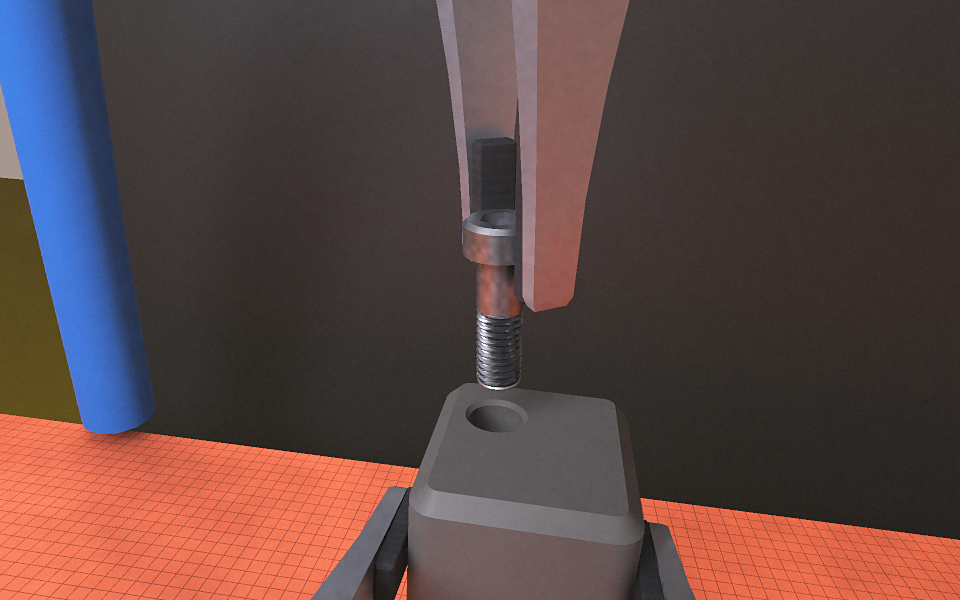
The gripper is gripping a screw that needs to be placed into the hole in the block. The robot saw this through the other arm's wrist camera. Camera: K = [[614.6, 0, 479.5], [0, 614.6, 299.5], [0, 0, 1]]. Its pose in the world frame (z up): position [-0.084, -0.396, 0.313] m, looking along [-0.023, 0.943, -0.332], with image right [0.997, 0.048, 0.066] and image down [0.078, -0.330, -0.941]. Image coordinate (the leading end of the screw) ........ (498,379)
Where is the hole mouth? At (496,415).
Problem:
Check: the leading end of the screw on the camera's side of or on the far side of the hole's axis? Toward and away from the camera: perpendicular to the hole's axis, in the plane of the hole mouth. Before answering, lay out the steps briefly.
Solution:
Tip at (498,379), hole at (496,415)
Gap along the axis ≈ 5.9 mm
Pushed straight in, it lands at (495,418)
Its miss has a component of 3.1 px towards the camera
Scale that way ≈ 3.85 px/mm
Offset = 3.1 / 3.85 = 0.8 mm
Final answer: Camera's side

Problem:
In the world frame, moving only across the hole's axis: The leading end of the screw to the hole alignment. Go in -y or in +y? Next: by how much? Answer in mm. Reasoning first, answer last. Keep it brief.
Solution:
Move right ≈ 0.1 mm, along [1.00, -0.02, 0.00]
Move away from the camera ≈ 0.8 mm, along [0.02, 1.00, 0.02]
y: 0.1 × -0.02 + 0.8 × 1.0 = 0.8 mm
Final answer: 0.8 mm +y

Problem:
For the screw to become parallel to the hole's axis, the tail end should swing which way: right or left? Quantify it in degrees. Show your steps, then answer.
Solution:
Tip at (498,379)
20 mm back along its center line: (501,236)
If it were straight, that would be at (510,233)
The difference has a component of 9.0 px left
At about 8.31 px/mm, that's 9.0 / 8.31 = 1.1 mm
Its tail end leans asin(1.1 / 20) = 3° that way, so its tip points right
Final answer: 3 degrees right

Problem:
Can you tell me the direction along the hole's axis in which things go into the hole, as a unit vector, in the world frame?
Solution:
[0.00, 0.02, -1.00]

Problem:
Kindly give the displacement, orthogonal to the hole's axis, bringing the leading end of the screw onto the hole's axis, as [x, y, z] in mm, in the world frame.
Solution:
[0.1, 0.8, 0.0]

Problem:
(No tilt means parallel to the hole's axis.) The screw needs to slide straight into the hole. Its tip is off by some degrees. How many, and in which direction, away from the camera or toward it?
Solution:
4 degrees, away from the camera.

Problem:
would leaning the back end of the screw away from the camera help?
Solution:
yes

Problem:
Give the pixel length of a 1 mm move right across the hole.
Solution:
7.3
